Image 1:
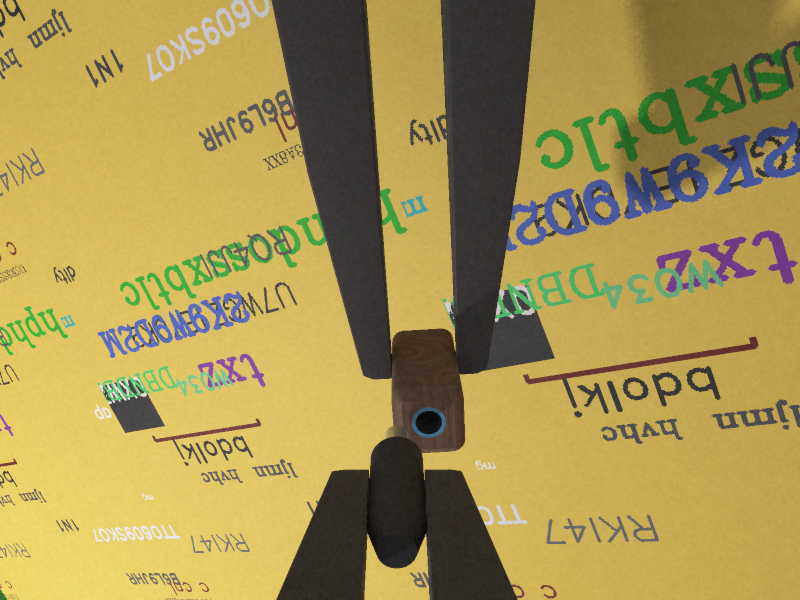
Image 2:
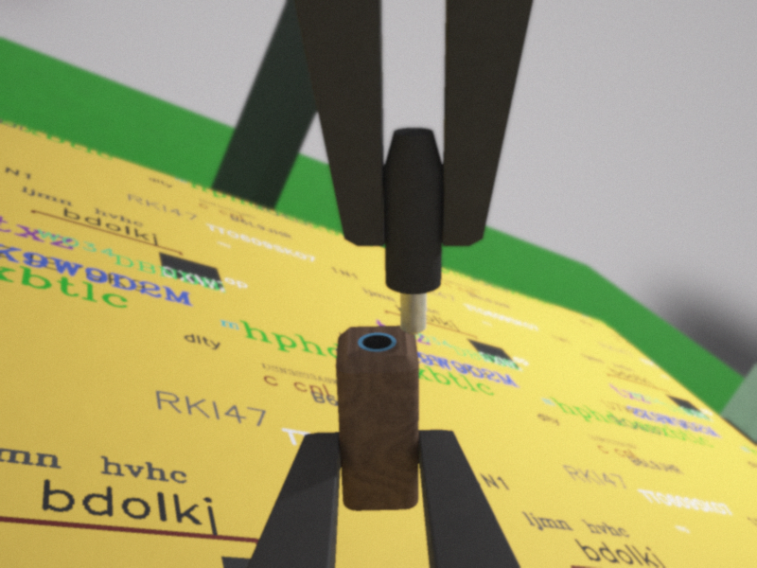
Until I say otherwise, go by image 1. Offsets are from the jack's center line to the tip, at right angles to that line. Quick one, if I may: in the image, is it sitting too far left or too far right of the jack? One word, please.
left

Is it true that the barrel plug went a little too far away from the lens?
Yes

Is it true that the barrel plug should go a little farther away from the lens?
No

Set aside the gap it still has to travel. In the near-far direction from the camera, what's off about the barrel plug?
It's too far from the camera.
